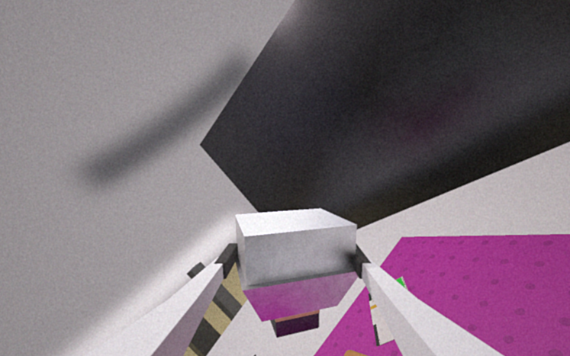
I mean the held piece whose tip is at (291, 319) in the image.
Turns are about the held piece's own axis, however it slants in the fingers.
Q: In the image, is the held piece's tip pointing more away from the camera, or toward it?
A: away

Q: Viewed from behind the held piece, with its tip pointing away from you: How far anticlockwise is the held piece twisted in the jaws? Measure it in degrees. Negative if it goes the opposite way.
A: 18
